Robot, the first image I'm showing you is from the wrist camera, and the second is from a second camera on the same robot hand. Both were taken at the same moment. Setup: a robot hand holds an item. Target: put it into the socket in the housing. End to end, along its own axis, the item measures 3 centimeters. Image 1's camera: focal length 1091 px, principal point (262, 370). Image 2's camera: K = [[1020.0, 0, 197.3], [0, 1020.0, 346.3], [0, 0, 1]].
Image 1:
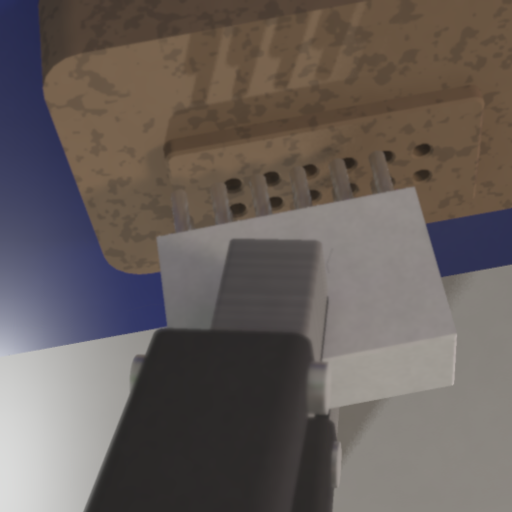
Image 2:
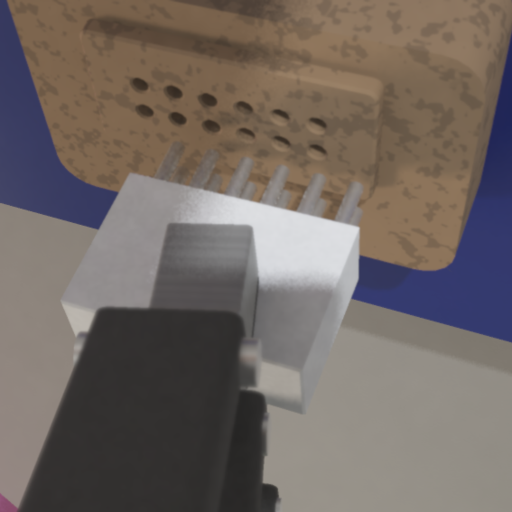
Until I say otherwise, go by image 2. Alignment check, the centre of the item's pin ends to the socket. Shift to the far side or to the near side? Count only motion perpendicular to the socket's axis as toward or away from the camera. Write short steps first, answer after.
Image 2: leading end at (266, 178), socket at (227, 118)
Image 1: leading end at (279, 188), socket at (328, 181)
Let g be the gap along the axis, d the offset away from image 2's camera, and s the offset to the right in image 2
s ≈ 8.3 mm
In image 2 it looks 4.6 mm out along the axis: 0.79 g + 0.62 d - 0.02 s = 4.6
In image 1 it looks -0.6 mm out along the axis: 0.76 g - 0.58 d - 0.29 s = -0.6
Solving: g = 4.2 mm, d = 2.4 mm
=> Near side
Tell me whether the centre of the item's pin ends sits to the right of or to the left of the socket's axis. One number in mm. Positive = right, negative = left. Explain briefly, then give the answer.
Leading end at (266, 178), socket at (227, 118)
Gap along the axis ≈ 4.2 mm
Pushed straight in, it lands at (276, 156)
Its miss has a component of 60.6 px right
Scale that way ≈ 7.32 px/mm
Offset = 60.6 / 7.32 = 8.3 mm
=> +8.3
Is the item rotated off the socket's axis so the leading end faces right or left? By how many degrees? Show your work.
Leading end at (266, 178)
10 mm back along its center line: (240, 234)
If it were straight, that would be at (240, 234)
The difference has a component of 0.0 px left
At about 7.58 px/mm, that's 0.0 / 7.58 = 0.0 mm
Its tail end leans asin(0.0 / 10) = 0° that way
=> 0°
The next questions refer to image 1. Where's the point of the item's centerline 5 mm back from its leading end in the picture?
(285, 218)
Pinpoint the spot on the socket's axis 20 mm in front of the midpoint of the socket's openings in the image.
(356, 302)
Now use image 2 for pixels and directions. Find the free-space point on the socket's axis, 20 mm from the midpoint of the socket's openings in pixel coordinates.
(170, 231)
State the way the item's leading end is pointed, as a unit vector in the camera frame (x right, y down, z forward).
[0.38, -0.82, 0.44]
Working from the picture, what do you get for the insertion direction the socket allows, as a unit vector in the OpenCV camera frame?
[0.38, -0.82, 0.44]
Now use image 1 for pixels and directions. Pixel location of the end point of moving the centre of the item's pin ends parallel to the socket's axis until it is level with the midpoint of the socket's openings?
(274, 164)
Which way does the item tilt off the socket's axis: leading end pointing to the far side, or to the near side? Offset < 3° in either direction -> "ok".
ok
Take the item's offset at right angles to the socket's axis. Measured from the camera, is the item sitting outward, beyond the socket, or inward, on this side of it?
Inward
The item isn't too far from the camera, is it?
No, it isn't.
